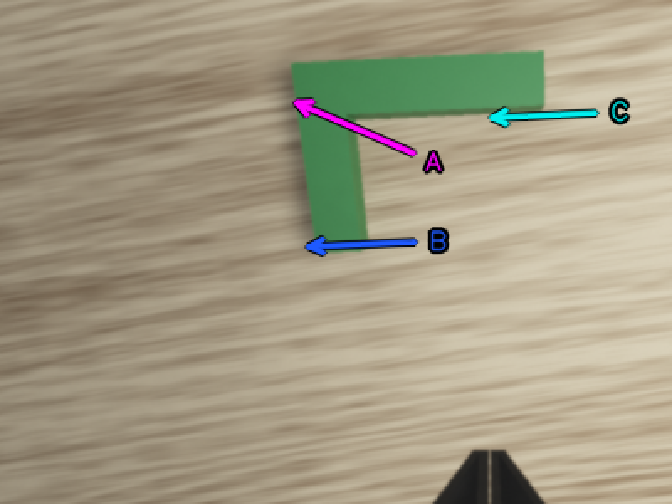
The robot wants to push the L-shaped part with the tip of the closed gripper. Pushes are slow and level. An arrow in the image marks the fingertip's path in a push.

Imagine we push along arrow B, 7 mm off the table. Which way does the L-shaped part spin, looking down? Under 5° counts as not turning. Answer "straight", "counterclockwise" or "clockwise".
clockwise
